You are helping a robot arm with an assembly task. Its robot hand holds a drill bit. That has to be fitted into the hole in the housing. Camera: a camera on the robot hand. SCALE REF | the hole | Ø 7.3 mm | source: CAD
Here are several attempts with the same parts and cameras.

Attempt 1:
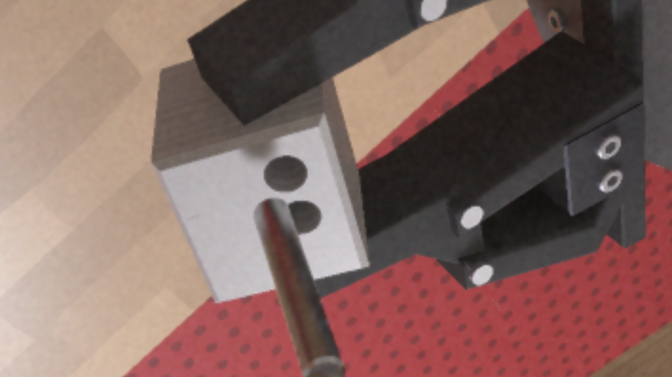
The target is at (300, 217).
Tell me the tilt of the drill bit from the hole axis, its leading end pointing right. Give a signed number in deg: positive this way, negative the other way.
-11.1
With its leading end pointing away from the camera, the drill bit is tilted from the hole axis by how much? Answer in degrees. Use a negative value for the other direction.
-1.1
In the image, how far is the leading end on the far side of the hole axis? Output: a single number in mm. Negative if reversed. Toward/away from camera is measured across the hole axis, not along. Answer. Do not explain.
-6.6
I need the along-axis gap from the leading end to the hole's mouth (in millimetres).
6.1

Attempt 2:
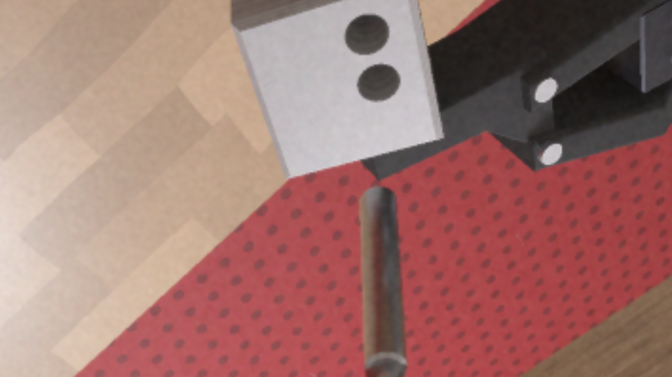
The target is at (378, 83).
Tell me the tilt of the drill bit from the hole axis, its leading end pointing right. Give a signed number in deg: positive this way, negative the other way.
2.3
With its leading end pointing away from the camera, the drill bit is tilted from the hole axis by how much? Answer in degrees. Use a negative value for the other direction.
0.8
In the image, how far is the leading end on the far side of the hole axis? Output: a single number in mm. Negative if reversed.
6.4
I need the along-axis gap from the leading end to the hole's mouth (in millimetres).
22.2

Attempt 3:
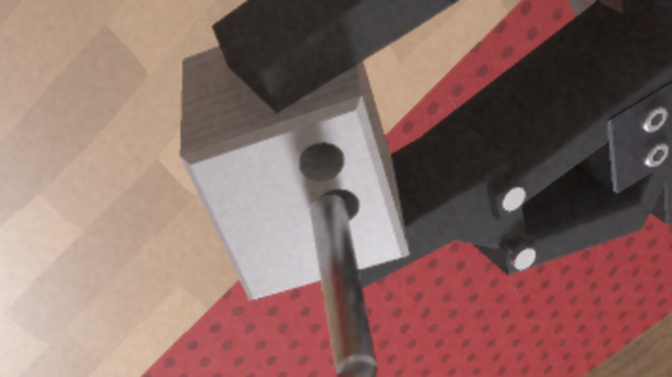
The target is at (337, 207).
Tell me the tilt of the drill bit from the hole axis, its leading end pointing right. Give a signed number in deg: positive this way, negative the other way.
-2.2
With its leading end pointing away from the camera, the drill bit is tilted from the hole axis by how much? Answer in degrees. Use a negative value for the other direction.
-0.4
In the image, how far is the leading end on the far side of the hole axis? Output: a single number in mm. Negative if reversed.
-0.5
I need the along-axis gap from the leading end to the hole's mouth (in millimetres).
0.2

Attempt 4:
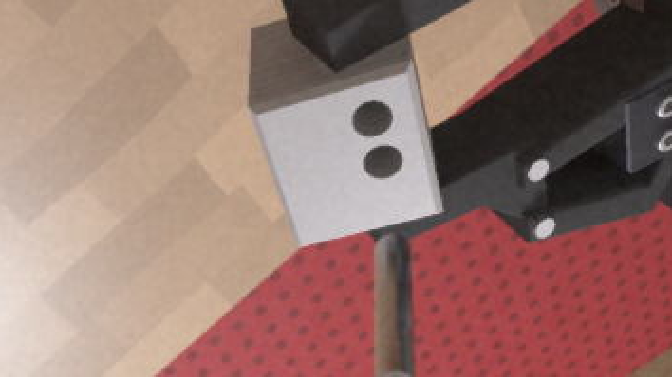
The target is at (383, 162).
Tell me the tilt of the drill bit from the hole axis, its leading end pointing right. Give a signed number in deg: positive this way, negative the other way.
2.9
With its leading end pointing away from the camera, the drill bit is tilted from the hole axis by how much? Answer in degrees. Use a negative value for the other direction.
5.9
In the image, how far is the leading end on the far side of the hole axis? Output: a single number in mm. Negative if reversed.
-0.1
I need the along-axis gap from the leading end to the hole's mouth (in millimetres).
25.2

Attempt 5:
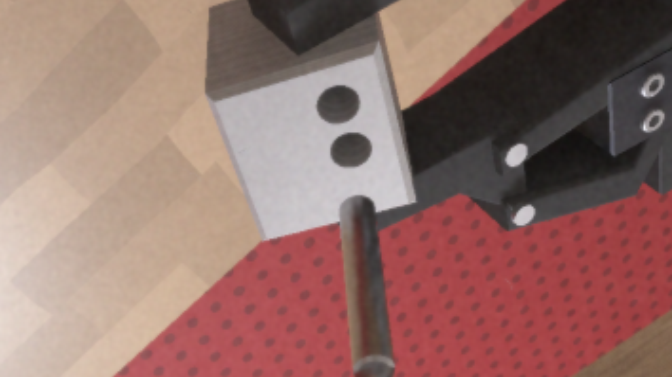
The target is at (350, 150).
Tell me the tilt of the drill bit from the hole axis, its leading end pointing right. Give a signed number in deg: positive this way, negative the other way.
0.0
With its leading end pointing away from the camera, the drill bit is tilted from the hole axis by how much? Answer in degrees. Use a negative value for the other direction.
0.0
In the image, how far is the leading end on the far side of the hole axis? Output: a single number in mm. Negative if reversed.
0.0
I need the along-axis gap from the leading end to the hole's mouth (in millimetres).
15.9

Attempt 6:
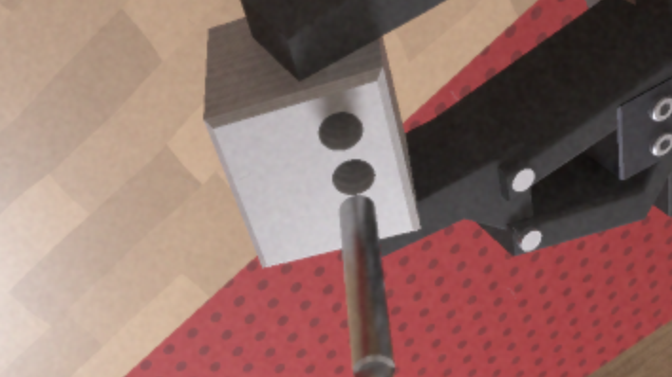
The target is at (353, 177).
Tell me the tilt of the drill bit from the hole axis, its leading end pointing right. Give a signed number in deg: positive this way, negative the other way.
0.0
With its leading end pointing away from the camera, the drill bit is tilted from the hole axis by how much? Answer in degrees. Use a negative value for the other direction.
-0.1
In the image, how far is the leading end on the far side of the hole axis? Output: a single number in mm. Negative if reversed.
0.0
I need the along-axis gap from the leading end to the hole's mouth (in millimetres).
8.2

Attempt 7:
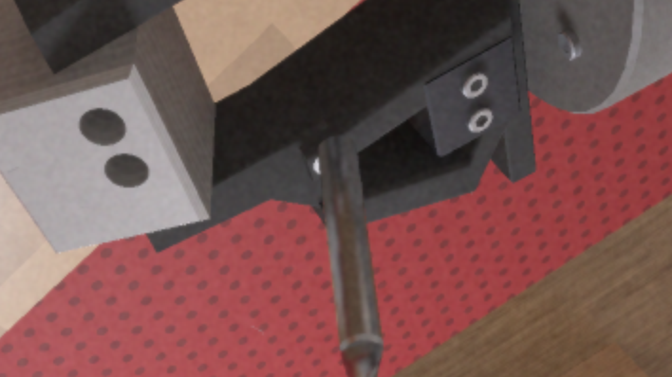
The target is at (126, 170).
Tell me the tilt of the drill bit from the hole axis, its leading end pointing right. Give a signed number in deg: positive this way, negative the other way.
-4.2
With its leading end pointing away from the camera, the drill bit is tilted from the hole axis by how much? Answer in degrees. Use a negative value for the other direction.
-3.5
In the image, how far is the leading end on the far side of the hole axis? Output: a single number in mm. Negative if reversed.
-7.7
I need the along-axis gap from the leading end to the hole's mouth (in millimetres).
1.4

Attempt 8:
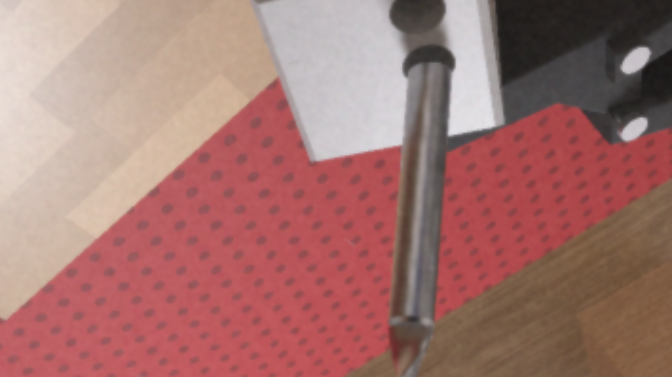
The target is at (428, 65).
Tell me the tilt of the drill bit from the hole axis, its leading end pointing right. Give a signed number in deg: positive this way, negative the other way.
5.6
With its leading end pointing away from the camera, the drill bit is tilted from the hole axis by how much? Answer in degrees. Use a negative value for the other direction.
-13.3
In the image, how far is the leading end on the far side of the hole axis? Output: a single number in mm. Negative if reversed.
-0.5
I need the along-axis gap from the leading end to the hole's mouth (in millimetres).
1.5
